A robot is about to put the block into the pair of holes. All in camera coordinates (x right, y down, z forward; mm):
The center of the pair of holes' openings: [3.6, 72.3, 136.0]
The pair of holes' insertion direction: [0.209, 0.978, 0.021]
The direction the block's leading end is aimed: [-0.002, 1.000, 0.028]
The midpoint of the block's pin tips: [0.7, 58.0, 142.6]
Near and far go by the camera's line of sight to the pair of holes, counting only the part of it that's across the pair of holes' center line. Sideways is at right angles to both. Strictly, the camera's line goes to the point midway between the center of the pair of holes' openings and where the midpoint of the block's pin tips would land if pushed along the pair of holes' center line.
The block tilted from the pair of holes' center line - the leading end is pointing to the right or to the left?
Left

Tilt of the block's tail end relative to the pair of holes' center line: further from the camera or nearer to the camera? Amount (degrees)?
Nearer, 1°

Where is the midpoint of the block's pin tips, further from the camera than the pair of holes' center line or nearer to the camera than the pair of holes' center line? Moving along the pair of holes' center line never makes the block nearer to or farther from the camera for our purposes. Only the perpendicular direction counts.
Further
